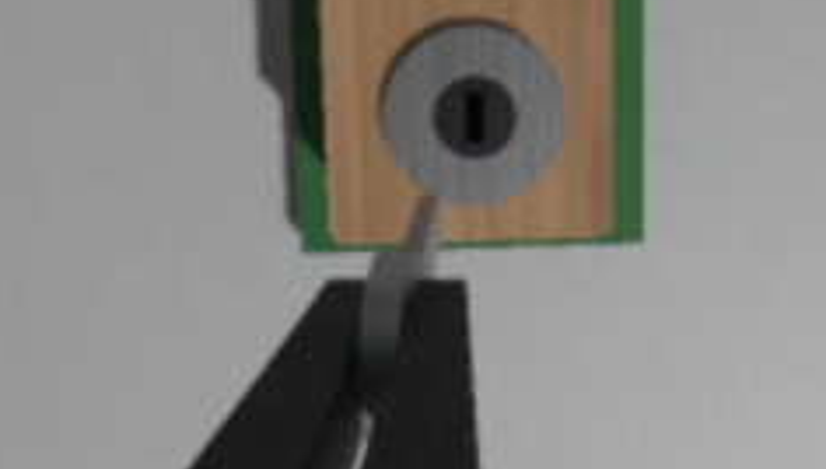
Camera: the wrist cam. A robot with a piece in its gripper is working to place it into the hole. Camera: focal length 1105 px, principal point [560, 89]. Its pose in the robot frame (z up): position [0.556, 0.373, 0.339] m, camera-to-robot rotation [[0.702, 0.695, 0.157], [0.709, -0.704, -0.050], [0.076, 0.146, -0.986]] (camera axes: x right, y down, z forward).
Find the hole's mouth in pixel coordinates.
[475, 117]
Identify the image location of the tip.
[432, 215]
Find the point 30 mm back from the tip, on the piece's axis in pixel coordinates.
[401, 326]
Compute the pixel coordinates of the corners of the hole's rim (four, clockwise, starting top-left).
[464, 91], [484, 91], [485, 143], [465, 143]
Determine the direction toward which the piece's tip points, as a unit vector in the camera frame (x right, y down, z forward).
[0.00, -0.28, 0.96]
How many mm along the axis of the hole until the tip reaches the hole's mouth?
Unclear when looking along the axis: roughly 28 to 48 mm. A side view would settle it.
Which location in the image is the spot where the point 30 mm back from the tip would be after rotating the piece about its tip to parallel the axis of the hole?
[421, 289]
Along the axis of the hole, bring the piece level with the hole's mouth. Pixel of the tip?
[442, 151]
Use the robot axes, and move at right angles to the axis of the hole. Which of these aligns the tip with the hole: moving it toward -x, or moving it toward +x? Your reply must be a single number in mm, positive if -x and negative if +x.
0
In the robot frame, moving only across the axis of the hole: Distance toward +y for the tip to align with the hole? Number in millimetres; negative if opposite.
+8
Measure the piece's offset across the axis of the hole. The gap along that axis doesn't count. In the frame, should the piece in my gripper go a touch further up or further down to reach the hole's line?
up
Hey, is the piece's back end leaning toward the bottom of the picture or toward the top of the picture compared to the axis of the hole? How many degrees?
down, 8 deg
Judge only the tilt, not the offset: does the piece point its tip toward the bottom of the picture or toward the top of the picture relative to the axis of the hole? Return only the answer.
up
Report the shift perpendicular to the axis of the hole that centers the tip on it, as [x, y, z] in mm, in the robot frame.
[-0.2, 8.0, 0.0]
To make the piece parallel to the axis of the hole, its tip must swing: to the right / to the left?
left
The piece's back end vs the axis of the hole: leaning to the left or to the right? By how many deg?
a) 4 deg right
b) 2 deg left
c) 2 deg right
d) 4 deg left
d
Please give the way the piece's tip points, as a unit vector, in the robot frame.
[-0.04, 0.15, -0.99]
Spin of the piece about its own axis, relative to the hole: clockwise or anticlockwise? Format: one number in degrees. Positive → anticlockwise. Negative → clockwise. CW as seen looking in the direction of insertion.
0
